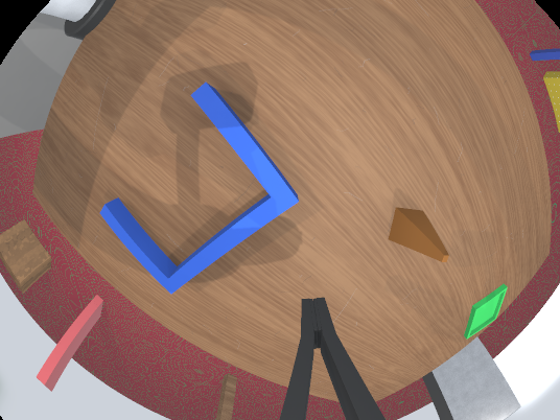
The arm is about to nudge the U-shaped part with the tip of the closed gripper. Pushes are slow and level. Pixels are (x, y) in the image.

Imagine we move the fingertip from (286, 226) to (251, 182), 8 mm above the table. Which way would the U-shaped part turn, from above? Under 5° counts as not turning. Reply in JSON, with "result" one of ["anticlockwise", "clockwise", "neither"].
{"result": "anticlockwise"}
